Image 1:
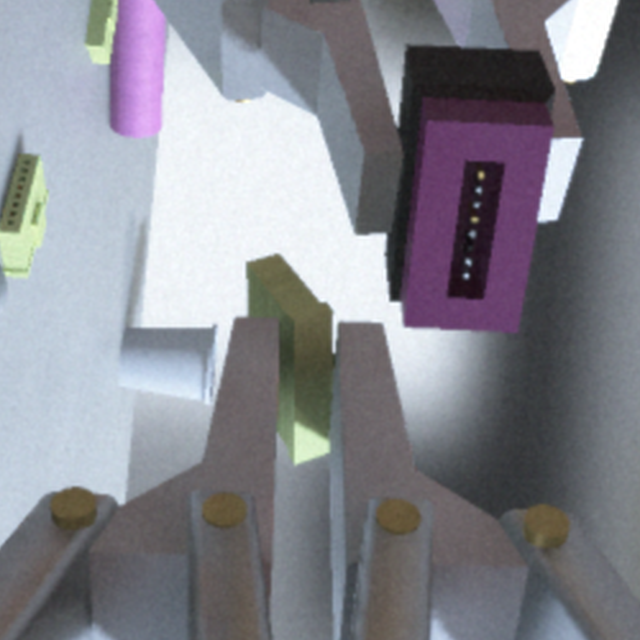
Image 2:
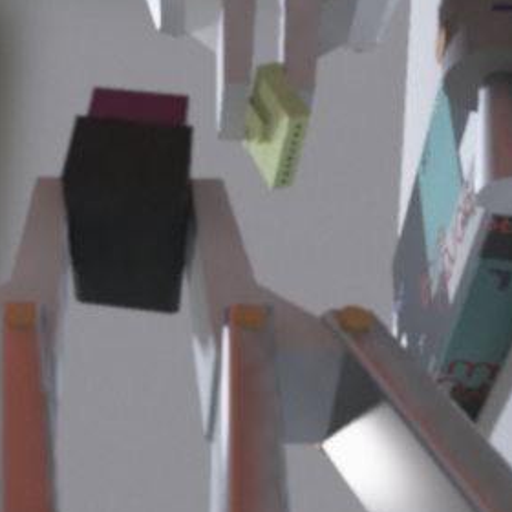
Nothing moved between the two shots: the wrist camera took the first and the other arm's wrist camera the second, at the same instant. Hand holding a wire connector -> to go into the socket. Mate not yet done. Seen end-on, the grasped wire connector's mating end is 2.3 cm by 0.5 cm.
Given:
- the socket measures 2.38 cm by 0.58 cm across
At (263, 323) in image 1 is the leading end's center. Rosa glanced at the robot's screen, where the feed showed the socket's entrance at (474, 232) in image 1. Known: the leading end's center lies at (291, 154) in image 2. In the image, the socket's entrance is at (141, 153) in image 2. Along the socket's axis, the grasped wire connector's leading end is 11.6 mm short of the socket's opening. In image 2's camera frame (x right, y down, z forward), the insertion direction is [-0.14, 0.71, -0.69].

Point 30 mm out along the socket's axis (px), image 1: (503, 362)
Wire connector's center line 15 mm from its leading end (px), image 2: (261, 105)
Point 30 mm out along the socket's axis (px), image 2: (159, 51)
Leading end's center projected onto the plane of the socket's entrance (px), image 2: (290, 198)
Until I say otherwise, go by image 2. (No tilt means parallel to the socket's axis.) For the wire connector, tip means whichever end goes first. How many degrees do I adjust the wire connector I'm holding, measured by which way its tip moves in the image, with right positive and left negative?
-27°
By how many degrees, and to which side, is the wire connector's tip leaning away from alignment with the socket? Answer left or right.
27 degrees, right
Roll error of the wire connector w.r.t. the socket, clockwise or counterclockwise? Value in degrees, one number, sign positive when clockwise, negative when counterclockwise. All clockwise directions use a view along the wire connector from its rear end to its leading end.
-3
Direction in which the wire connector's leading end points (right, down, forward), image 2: [0.31, 0.68, -0.67]
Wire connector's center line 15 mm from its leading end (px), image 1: (310, 386)
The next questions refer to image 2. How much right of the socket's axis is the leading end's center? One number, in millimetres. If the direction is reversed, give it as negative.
30.3
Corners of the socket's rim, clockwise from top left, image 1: (465, 160), (505, 162), (484, 299), (446, 298)
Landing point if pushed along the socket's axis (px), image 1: (265, 276)
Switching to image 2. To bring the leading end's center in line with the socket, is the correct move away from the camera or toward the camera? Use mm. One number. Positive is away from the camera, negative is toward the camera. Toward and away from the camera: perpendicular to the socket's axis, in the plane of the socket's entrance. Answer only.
-9.3
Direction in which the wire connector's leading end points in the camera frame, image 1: [-0.45, -0.48, 0.76]
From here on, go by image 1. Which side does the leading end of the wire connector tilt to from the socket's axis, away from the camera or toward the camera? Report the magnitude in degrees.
Toward, 4 degrees
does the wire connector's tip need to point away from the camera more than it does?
yes
